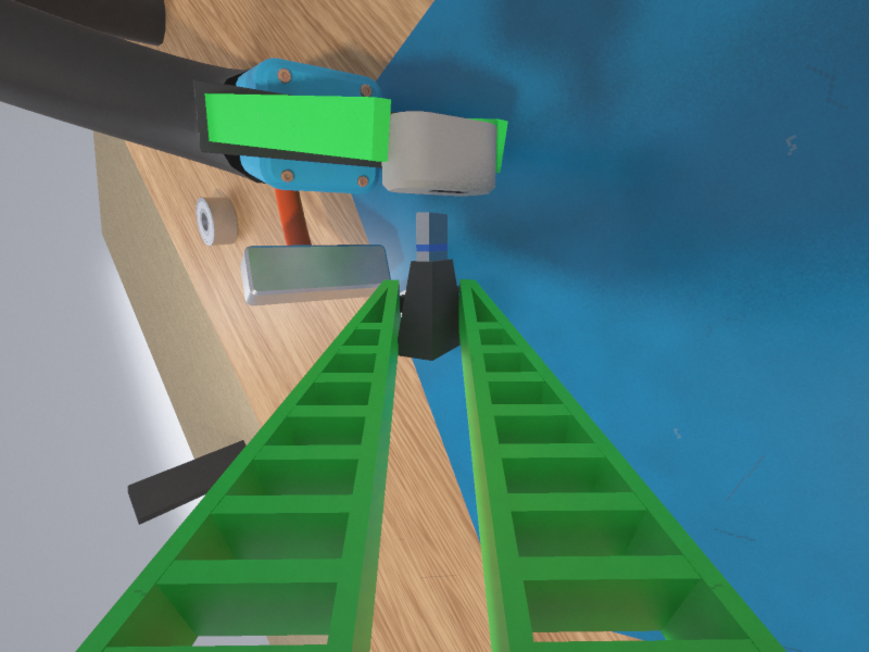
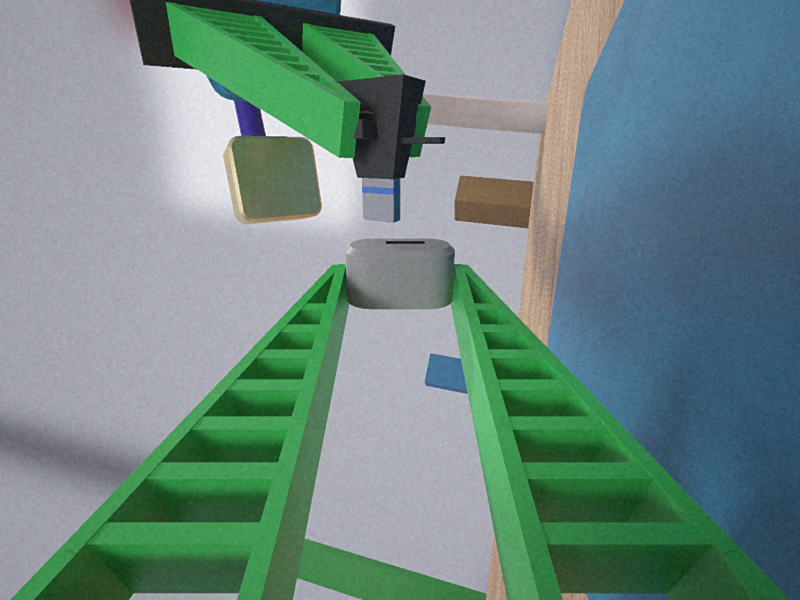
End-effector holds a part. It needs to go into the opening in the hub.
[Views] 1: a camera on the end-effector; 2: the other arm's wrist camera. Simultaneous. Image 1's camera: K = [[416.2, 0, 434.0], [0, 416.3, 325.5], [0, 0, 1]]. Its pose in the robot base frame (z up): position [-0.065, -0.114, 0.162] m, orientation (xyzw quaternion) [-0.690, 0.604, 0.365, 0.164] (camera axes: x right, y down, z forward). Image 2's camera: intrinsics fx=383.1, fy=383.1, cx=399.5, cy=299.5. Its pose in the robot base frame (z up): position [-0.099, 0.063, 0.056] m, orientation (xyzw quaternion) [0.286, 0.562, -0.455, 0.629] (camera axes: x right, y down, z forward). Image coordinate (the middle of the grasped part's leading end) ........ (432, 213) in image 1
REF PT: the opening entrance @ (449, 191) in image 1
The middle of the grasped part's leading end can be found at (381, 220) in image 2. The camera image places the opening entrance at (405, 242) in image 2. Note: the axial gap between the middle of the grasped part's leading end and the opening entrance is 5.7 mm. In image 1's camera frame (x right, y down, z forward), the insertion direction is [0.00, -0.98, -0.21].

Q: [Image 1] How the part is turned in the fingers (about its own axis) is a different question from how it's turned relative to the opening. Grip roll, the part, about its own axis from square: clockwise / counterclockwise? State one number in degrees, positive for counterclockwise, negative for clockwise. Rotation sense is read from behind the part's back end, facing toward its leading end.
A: 28
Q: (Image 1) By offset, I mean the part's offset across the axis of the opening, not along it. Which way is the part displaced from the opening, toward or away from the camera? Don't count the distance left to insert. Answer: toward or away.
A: toward
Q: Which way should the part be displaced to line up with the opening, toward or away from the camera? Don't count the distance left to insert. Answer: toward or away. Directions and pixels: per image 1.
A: away
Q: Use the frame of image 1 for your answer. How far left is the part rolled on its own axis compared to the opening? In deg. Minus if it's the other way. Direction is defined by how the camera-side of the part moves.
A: -32
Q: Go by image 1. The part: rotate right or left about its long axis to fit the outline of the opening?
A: left
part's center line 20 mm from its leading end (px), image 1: (432, 293)
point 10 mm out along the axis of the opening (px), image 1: (448, 231)
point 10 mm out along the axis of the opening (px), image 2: (405, 206)
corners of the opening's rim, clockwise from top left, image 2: (386, 240), (424, 240), (425, 244), (385, 244)
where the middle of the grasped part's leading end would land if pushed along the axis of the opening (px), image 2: (381, 240)
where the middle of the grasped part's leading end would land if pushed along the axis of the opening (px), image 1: (432, 189)
